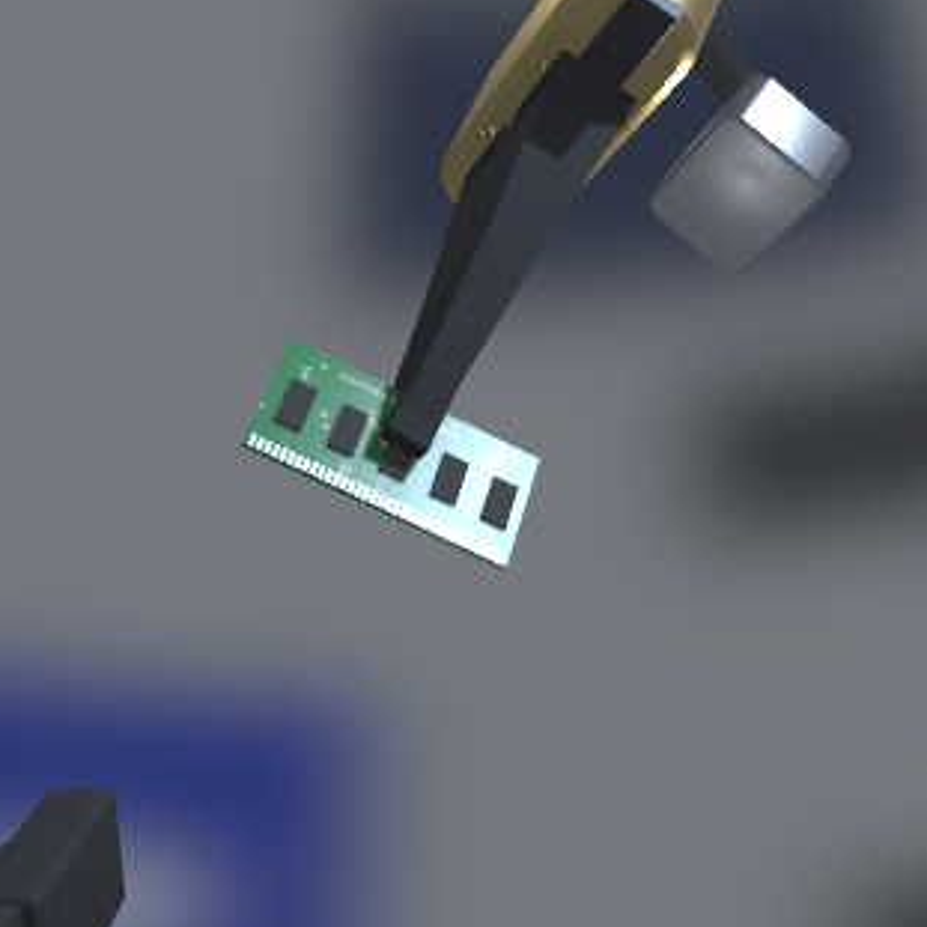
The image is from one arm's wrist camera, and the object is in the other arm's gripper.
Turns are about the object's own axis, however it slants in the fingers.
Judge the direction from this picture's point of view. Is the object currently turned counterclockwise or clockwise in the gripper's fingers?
Counterclockwise
